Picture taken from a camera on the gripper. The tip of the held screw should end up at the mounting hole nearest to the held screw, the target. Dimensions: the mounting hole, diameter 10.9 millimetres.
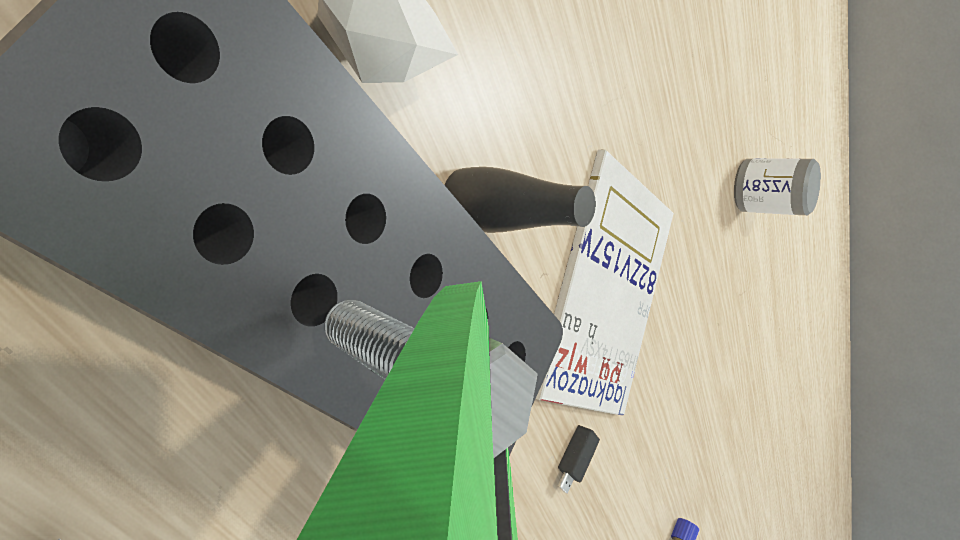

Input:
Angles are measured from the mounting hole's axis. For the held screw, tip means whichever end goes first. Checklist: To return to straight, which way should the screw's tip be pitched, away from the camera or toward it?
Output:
The tip should be pitched 9° toward the camera.
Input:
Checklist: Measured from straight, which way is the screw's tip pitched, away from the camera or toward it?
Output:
The tip is pitched 9° away from the camera.
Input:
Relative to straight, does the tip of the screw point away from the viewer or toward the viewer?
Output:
away
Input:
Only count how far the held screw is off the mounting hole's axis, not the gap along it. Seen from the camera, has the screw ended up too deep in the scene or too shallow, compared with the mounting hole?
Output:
Too deep
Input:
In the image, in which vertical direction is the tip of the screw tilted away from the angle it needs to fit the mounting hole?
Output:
Up
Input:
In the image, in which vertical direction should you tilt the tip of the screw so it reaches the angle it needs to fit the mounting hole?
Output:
Down
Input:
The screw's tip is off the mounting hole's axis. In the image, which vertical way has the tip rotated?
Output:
Up
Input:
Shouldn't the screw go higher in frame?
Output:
Yes
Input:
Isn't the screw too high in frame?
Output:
No
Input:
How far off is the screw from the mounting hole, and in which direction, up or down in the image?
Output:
2.5 mm down
